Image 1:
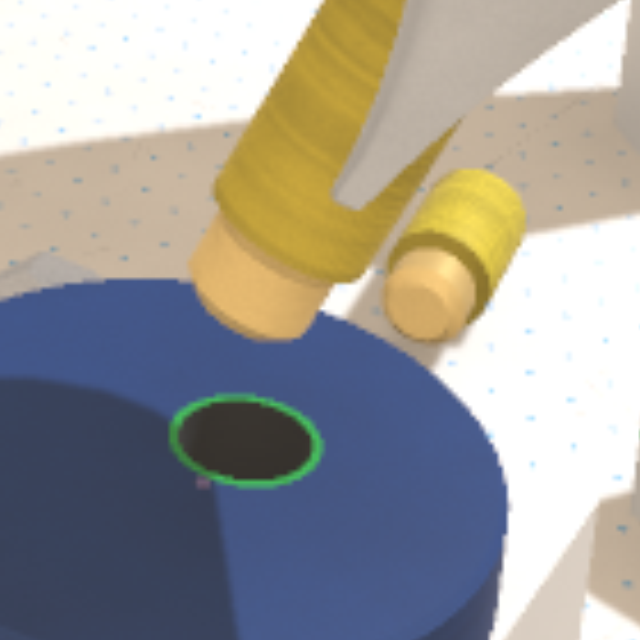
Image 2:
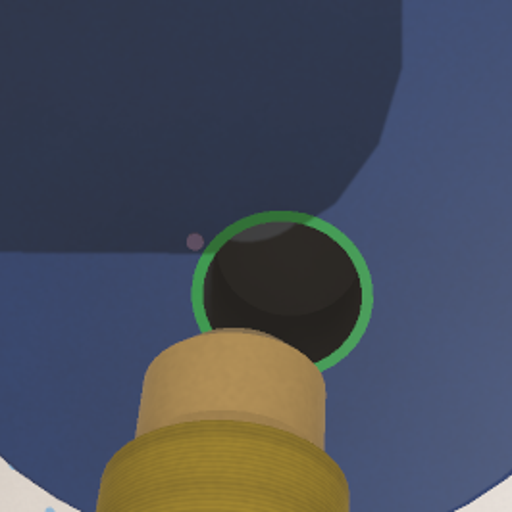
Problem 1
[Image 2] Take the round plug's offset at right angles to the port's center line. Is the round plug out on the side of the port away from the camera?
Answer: No

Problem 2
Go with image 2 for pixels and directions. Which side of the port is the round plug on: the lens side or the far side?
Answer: the lens side

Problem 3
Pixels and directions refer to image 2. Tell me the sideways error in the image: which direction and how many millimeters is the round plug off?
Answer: Left, 3.5 mm

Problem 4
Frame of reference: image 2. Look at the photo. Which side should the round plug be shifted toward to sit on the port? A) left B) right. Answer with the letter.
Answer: B

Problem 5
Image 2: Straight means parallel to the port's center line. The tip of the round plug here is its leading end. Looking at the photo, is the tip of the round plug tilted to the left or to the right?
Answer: To the left.

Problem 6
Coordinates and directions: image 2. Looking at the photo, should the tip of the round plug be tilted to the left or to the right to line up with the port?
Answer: To the right.

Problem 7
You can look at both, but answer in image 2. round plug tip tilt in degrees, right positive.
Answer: -5

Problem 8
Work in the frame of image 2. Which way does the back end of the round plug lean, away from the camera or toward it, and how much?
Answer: Away from the camera, 25 degrees.
